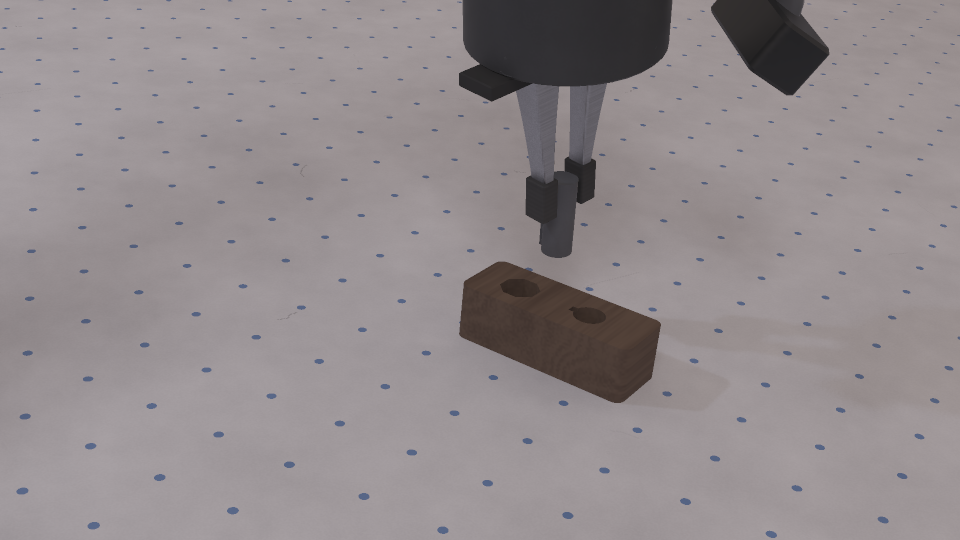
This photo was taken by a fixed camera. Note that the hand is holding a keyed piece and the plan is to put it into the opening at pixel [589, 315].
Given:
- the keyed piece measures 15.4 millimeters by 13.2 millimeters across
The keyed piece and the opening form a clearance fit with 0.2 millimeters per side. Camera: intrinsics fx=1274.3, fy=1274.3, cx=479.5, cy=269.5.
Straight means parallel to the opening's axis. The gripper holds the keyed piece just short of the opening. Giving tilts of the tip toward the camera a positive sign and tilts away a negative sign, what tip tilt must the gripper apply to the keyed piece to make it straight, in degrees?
+3.5°

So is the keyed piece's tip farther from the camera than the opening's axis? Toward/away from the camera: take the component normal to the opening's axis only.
yes

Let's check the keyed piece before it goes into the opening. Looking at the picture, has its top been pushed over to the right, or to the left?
Left

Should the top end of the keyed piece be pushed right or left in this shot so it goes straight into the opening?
Right.

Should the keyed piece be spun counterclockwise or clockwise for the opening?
Counterclockwise

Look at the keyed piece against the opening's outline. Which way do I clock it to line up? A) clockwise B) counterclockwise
B

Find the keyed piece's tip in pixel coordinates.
[556, 250]

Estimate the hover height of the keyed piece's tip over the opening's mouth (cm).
0.92 cm

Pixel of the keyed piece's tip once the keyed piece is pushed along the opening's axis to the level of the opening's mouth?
[553, 269]

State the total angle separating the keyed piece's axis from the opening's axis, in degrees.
4.0°
